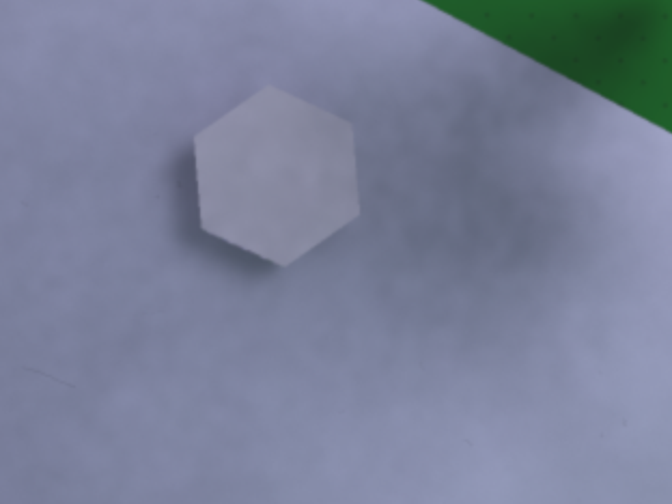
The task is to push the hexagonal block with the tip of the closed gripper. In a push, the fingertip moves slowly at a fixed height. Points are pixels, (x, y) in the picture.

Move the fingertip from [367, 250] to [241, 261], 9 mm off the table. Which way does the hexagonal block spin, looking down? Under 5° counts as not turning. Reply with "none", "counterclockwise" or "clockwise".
clockwise
